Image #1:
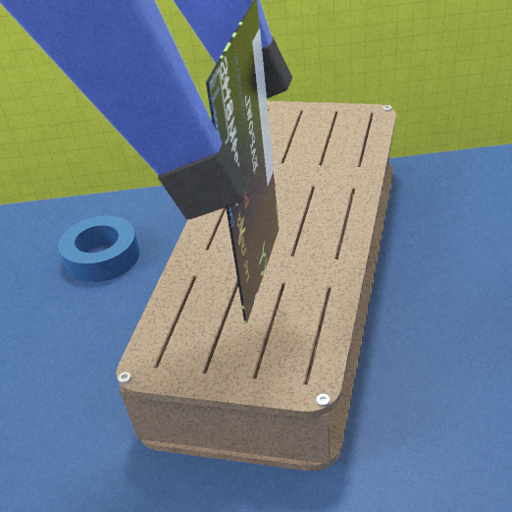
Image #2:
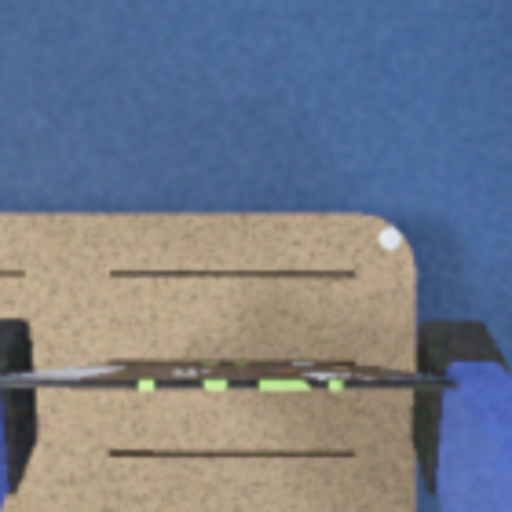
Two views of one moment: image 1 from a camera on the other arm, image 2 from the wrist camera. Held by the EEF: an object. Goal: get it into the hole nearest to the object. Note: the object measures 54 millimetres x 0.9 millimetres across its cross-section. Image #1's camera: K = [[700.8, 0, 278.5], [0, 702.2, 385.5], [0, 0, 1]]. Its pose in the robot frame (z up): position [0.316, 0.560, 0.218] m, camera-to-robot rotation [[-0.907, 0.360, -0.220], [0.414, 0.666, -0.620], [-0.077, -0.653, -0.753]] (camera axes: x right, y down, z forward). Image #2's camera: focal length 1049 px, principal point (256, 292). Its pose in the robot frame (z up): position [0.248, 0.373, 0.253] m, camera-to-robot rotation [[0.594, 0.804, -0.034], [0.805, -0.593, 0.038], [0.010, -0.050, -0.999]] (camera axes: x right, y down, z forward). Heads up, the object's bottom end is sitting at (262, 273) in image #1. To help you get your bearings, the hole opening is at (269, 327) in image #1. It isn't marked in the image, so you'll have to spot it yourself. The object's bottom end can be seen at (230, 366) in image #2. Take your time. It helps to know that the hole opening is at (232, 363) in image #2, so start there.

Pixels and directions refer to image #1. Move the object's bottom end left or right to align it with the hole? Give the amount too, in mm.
right, 0.2 mm
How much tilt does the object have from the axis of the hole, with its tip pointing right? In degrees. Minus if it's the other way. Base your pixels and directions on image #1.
0.1
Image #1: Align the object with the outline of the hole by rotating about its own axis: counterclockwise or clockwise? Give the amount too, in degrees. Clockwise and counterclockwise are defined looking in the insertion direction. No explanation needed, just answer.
0.0°
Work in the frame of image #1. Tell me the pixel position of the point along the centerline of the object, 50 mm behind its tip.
(247, 152)
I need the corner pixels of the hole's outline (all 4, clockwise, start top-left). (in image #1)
(281, 284), (284, 284), (256, 376), (253, 375)
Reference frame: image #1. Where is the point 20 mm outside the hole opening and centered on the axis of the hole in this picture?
(265, 290)
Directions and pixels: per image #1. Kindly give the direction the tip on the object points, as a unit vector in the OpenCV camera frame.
[0.08, 0.65, 0.75]
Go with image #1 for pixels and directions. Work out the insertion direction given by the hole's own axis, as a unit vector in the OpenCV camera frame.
[0.08, 0.65, 0.75]
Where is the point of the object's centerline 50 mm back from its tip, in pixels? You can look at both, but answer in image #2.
(225, 374)
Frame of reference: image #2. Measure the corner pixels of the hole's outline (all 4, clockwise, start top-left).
(113, 360), (351, 360), (351, 366), (113, 366)
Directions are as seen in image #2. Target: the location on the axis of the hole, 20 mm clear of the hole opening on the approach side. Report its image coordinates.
(231, 365)
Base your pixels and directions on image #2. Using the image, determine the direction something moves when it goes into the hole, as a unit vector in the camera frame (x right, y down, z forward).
[-0.01, 0.05, 1.00]
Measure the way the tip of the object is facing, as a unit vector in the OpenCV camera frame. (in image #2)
[-0.01, 0.05, 1.00]
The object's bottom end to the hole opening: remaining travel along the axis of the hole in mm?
27.9 mm
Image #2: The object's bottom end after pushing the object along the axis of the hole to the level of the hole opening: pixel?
(232, 364)
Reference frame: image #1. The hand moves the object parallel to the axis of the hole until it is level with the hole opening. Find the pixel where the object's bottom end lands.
(269, 327)
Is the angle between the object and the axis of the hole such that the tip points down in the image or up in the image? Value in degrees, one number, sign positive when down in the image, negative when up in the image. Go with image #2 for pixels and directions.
-0.2
